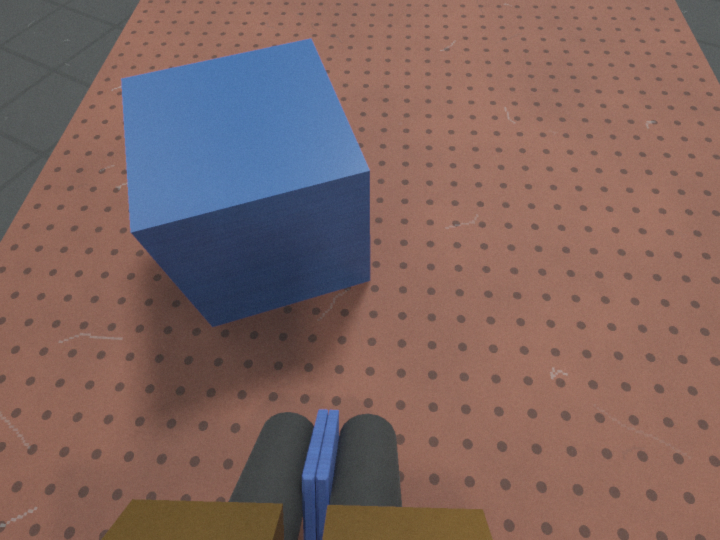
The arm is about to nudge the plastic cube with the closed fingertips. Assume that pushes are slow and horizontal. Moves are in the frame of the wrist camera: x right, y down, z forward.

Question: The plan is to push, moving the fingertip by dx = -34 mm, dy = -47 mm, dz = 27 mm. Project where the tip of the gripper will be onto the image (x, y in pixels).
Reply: [220, 243]

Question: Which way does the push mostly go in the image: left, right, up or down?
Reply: up

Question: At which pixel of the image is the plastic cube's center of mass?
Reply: [259, 190]

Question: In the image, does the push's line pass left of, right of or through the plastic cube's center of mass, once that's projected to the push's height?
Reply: Left of it

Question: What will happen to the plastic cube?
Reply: It slides, and turns clockwise by about 30° (seen from above).

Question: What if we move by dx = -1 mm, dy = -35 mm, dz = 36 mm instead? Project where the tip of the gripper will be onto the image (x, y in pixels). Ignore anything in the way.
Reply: [335, 280]

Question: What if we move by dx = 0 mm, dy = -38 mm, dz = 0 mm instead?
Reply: [329, 273]

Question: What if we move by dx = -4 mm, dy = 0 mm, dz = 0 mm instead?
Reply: [310, 436]

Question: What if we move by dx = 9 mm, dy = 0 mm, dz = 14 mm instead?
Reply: [365, 416]
